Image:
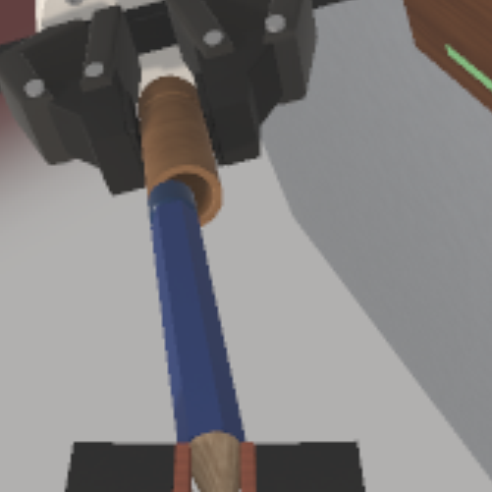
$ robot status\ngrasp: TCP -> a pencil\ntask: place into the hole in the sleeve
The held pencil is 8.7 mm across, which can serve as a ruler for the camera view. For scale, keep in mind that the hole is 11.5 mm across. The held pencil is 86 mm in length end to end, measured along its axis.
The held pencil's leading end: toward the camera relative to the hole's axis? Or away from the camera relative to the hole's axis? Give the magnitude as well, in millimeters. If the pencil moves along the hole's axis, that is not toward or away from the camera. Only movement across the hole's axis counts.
toward, 10.2 mm
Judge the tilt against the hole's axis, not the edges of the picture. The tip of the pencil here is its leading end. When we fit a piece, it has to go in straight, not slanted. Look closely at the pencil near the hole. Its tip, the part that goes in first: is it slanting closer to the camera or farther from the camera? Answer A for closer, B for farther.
B
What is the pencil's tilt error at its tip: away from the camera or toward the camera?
The tip is off by 3° away from the camera.
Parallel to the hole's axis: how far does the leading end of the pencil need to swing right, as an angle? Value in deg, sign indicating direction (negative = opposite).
0
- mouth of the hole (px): [185, 198]
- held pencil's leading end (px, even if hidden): [170, 198]
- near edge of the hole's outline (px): [181, 174]
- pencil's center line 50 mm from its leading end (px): [197, 358]
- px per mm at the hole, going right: 4.9
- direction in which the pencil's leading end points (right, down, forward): [-0.11, -0.37, 0.92]
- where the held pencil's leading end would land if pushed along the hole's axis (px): [164, 157]
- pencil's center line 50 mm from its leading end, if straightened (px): [197, 370]
